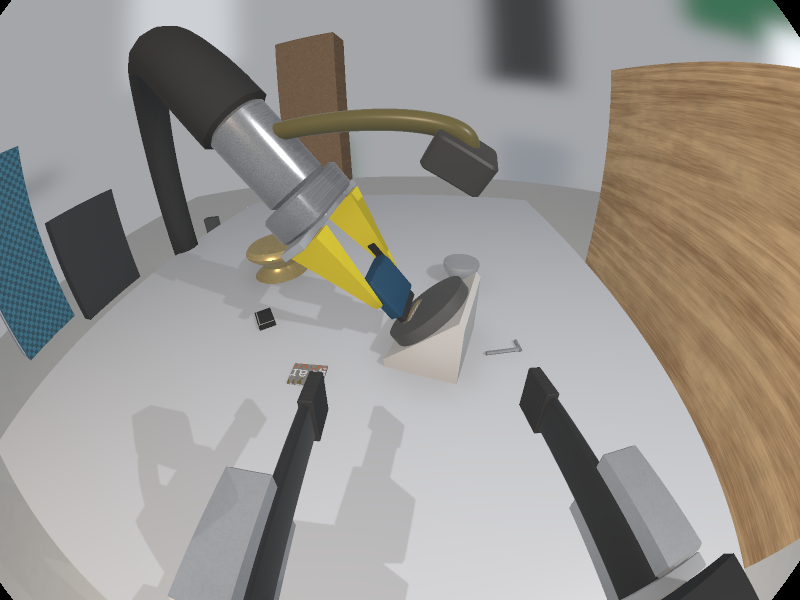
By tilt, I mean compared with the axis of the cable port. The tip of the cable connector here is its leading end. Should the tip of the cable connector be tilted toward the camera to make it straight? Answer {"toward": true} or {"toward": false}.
{"toward": true}

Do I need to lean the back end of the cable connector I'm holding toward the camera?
No.

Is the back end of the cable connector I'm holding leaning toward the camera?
Yes.

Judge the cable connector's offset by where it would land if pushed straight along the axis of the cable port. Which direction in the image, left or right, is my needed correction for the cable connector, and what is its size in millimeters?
Right, 2.1 mm

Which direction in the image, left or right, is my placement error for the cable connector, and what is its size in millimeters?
Left, 2.1 mm
